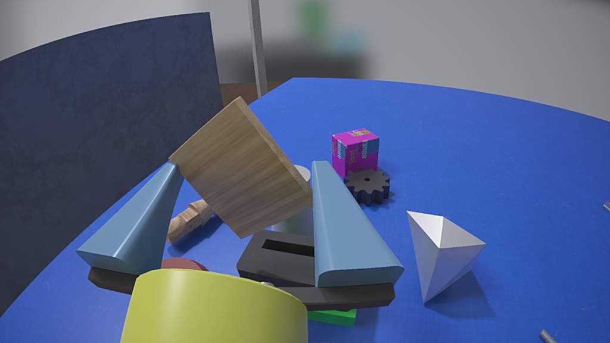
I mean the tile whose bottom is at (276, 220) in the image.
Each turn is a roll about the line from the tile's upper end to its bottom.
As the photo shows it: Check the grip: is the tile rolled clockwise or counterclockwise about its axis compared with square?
clockwise

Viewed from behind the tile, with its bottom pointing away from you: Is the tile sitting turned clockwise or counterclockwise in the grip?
clockwise

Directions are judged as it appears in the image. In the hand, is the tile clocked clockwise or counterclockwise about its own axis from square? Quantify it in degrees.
clockwise, 13°

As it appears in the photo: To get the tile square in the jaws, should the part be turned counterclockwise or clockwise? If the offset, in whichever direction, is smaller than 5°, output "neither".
counterclockwise
